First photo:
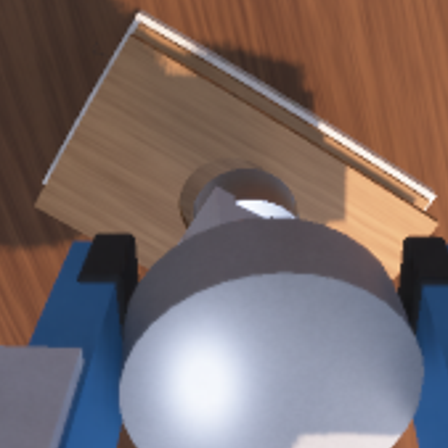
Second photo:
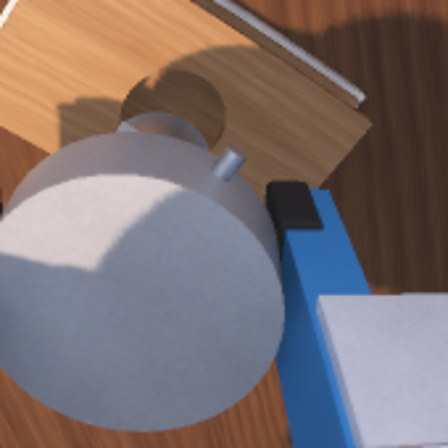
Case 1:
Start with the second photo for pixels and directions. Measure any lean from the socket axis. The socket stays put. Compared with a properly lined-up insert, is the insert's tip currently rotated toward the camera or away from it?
The tip is rotated 5° away from the camera.
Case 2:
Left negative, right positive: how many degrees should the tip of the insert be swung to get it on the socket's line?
-6°
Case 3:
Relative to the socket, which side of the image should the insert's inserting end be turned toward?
Left
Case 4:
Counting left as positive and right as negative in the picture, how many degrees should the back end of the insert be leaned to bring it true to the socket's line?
-6°
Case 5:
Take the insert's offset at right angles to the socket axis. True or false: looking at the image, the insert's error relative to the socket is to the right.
False
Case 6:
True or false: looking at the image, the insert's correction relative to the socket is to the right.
True
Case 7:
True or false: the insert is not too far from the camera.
False
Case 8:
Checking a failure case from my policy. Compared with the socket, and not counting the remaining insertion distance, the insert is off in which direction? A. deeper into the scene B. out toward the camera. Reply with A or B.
A
